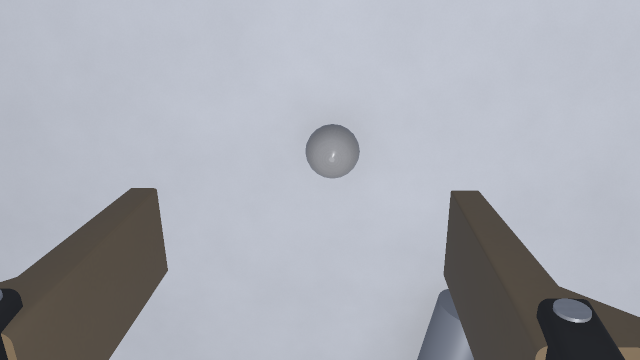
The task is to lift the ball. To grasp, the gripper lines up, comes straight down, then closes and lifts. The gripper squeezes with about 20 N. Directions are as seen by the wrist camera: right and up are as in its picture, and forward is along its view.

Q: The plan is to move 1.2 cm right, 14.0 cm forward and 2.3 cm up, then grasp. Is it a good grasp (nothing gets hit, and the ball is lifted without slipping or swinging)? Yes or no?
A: No
